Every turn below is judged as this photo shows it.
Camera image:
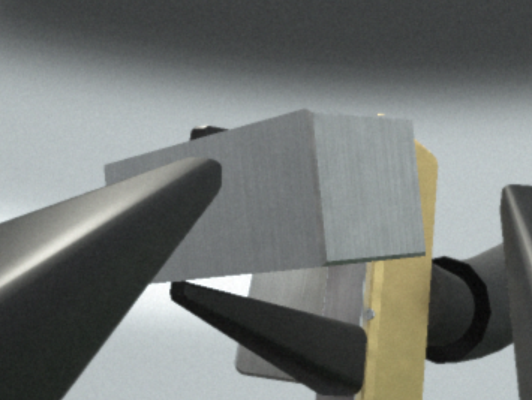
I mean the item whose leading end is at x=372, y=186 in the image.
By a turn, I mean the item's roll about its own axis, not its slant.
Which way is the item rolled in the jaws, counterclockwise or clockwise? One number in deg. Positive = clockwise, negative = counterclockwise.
-14
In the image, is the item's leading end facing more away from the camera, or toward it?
toward
